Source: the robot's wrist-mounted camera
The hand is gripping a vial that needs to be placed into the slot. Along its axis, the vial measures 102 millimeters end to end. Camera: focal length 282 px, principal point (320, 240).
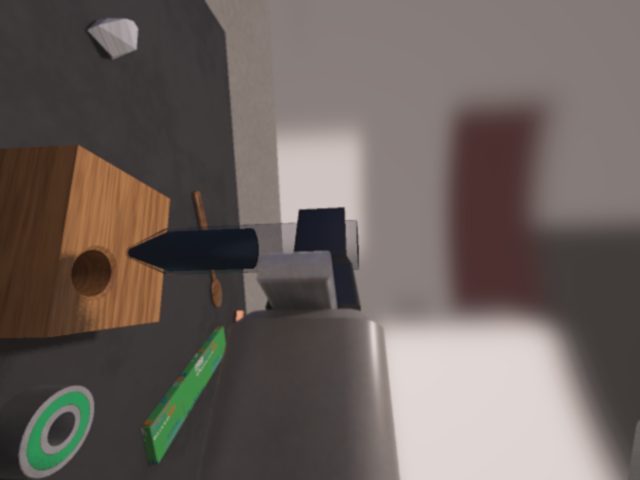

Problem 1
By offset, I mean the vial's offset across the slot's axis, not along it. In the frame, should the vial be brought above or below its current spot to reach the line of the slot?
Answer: Below

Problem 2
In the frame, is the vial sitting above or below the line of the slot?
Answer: Above

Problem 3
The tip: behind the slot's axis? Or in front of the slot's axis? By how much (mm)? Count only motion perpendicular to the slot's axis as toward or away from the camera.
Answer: in front, 14 mm

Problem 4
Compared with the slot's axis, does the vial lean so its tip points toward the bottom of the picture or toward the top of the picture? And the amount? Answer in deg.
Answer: down, 0.3°

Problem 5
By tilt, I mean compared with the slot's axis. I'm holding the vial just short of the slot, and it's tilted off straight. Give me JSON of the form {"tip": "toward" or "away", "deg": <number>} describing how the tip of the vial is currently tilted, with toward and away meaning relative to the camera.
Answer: {"tip": "away", "deg": 2.5}

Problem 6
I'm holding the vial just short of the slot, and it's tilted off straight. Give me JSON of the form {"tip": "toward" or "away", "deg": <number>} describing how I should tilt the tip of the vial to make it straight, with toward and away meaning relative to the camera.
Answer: {"tip": "toward", "deg": 2.5}

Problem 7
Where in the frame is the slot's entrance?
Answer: (96, 272)

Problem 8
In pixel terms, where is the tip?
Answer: (130, 252)

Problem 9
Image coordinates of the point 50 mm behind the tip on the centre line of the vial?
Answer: (237, 248)

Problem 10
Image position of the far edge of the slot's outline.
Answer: (114, 271)

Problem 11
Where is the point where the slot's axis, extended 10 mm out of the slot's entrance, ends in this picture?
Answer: (115, 272)

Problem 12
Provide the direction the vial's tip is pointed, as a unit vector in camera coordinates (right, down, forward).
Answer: [-0.99, 0.04, 0.09]

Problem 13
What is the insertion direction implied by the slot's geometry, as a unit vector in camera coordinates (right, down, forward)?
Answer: [-1.00, 0.03, 0.05]

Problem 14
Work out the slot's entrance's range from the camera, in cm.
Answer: 18.1 cm

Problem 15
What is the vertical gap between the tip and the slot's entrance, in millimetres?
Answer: 28 mm

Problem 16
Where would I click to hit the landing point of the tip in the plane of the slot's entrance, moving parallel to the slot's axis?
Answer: (71, 254)
